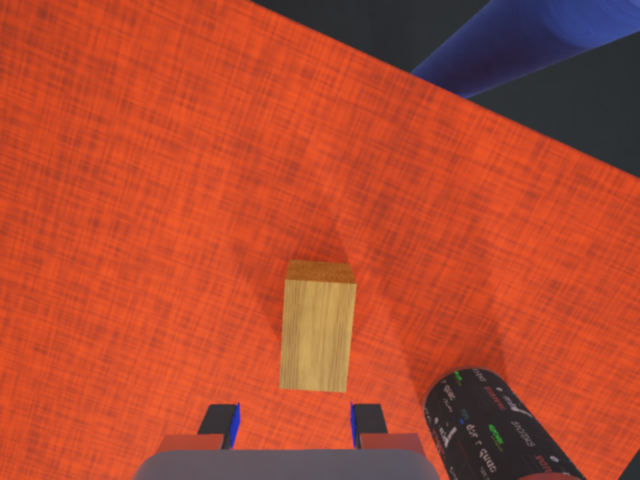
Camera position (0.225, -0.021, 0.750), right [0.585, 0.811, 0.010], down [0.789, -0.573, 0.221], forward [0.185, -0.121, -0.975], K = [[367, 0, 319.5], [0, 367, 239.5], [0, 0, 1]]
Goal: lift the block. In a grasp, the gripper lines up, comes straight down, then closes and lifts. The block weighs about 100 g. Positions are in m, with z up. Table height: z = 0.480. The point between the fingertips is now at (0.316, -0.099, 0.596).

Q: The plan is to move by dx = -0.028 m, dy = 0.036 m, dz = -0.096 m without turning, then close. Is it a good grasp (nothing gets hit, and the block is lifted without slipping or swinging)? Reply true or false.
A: true

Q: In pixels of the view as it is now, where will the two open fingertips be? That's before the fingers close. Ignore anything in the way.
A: (282, 266) and (356, 266)
